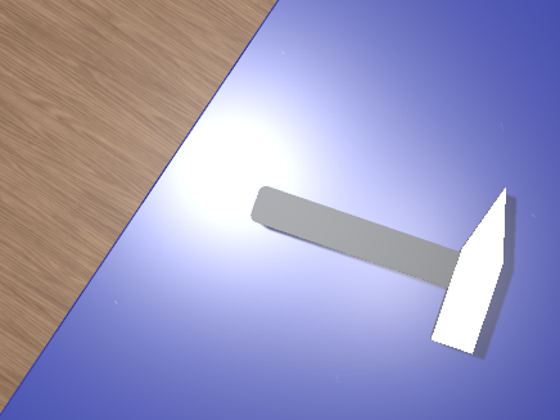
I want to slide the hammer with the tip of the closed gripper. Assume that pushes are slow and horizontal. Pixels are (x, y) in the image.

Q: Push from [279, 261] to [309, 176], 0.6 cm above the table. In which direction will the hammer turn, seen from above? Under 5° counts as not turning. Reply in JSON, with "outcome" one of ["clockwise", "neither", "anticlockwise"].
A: {"outcome": "clockwise"}
